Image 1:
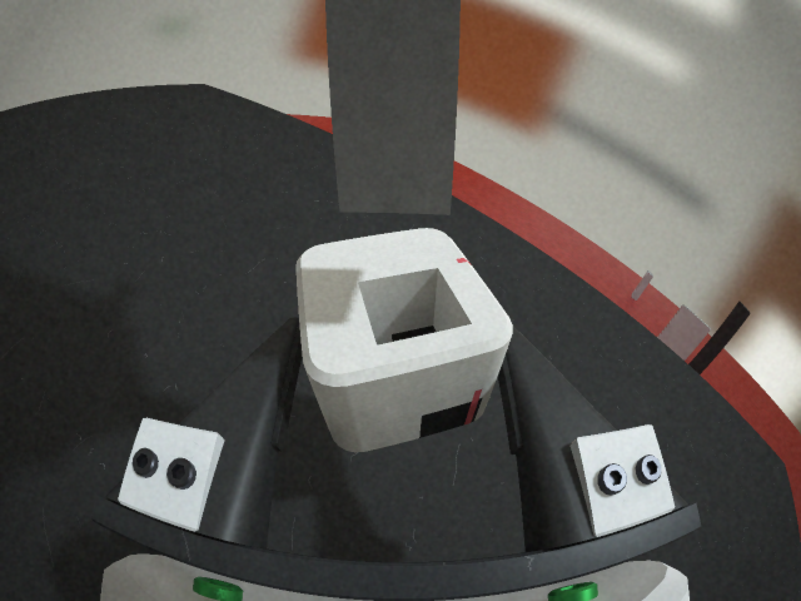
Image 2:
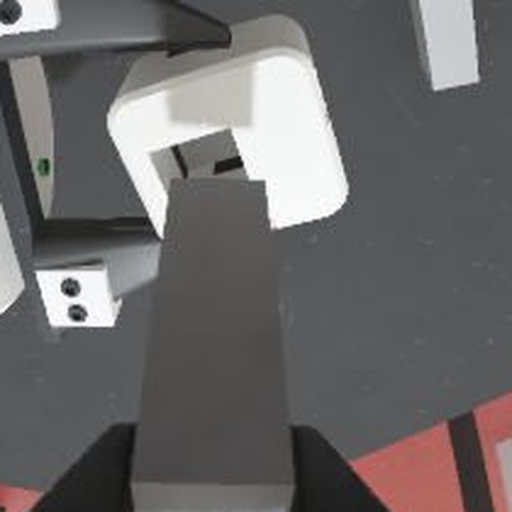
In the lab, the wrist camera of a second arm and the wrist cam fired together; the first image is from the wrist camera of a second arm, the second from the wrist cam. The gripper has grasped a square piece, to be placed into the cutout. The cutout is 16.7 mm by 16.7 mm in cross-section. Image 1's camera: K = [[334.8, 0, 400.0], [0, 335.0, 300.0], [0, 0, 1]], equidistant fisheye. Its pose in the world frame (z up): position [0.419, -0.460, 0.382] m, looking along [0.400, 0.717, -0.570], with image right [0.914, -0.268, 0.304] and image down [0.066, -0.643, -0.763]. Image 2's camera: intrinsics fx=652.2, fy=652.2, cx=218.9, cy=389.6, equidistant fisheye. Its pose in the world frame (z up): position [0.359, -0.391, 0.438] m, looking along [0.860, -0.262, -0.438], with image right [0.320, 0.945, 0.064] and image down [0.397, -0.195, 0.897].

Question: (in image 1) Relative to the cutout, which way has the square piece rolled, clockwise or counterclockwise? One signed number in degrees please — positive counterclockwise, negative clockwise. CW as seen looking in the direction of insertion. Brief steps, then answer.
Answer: Across its tip, its midline runs from (350, 192) to (447, 194)
Matched to the cutout, that would run from (350, 198) to (443, 188)
So it's rolled about 20° clockwise
Answer: -20

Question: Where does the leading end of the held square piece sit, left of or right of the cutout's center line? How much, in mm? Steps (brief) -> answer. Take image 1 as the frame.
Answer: Tip at (398, 192), cutout at (411, 301)
Gap along the axis ≈ 19.5 mm
Pushed straight in, it lands at (399, 288)
Its miss has a component of 11.6 px left
Scale that way ≈ 5.4 px/mm
Offset = 11.6 / 5.4 = 2.1 mm
Answer: 2.1 mm left

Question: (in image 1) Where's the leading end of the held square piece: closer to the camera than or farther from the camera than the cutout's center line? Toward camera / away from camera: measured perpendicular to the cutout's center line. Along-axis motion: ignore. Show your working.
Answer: Image 1: tip at (398, 192), cutout at (411, 301)
Image 2: tip at (217, 218), cutout at (203, 176)
Let g be the gap along the axis, d the offset away from image 1's camera, and s the offset to the right in image 1
s ≈ -2.1 mm
In image 1 it looks 16.9 mm out along the axis: 0.74 g + 0.67 d + 0.02 s = 16.9
In image 2 it looks 3.2 mm across the axis (right is positive): 0.98 d + 0.18 s = 3.2
Solving: g = 19.6 mm, d = 3.7 mm
Answer: Farther

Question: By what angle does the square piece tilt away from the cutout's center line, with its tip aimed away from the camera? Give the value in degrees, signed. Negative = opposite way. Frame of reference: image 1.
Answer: -2
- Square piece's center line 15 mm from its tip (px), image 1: (398, 97)
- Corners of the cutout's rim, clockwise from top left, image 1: (357, 282), (438, 267), (472, 323), (376, 345)
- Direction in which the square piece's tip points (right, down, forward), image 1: [0.00, 0.77, 0.64]
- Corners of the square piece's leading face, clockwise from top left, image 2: (170, 177), (265, 179), (260, 256), (172, 255)
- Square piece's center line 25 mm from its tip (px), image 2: (215, 313)
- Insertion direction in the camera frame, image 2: [0.04, -0.72, 0.69]
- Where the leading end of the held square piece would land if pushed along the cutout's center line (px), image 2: (222, 166)
